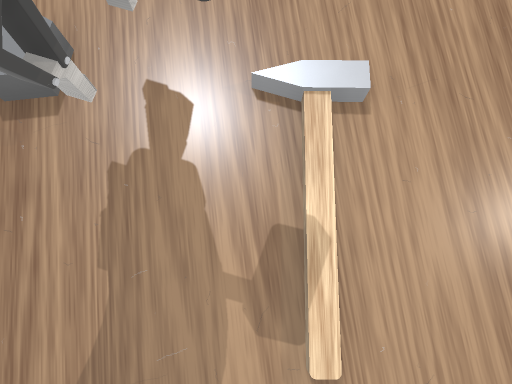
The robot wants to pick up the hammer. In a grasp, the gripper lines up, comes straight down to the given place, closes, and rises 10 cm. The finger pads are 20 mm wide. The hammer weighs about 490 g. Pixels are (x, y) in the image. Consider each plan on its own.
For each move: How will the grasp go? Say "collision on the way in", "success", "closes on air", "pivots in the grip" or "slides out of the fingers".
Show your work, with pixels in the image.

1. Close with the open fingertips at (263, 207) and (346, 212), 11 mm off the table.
Way in: clear.
The fingers overlap it by 9 mm from their tips.
Width at the pads: 24 mm
Once gripped, the pads press on it head-on.
Weight: about 490 g
Center of mass: (319, 98), 101 mm horizontally from the middle of where it's gripped
That's more twist than the pads can resist.
Answer: pivots in the grip

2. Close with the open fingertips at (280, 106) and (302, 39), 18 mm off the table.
Way in: clear.
The fingers overlap it by 8 mm from their tips.
Width at the pads: 25 mm
Once gripped, the pads press on it about 10° from head-on.
Weight: about 490 g
Center of mass: (319, 98), 31 mm horizontally from the middle of where it's gripped
The pads can hold that.
Answer: success
